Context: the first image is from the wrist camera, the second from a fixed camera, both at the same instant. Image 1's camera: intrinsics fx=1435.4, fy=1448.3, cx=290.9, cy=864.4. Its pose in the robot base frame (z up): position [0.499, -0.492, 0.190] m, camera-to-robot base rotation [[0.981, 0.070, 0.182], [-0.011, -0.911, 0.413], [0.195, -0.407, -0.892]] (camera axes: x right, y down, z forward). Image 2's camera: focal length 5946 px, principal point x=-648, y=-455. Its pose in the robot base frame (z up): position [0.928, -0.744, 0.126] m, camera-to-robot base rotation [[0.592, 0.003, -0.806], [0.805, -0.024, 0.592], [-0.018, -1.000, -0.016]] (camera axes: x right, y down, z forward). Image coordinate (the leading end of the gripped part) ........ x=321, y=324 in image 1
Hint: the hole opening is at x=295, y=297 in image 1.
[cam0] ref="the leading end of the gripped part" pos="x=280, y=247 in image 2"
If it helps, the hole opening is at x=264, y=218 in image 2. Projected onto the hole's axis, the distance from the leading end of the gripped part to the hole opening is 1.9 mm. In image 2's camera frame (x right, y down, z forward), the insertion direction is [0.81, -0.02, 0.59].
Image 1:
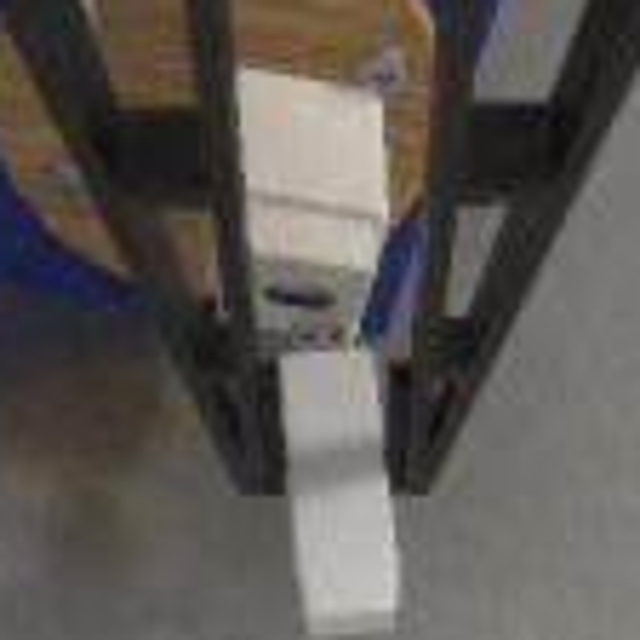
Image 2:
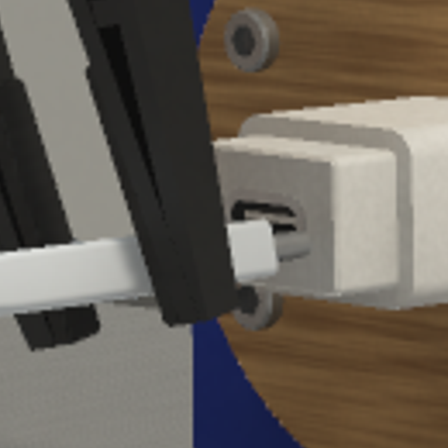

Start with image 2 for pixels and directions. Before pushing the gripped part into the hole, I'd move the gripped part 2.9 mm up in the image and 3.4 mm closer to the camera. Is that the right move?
Not yet. That move goes the wrong way. Swing the gripped part's back end 3 degrees farther from the camera, pivoting on its tip. Roll it 13 degrees clockwise, as seen from its back end. Move the gripped part 2.9 mm up in the image and 3.4 mm farther from the camera. Then guide it straight in.
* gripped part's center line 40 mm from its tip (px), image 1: x=346, y=575
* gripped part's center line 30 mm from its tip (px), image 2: x=56, y=277
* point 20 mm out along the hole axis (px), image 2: x=108, y=238
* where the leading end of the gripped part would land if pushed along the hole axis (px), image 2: x=294, y=245
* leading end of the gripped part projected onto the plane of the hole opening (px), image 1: x=321, y=313
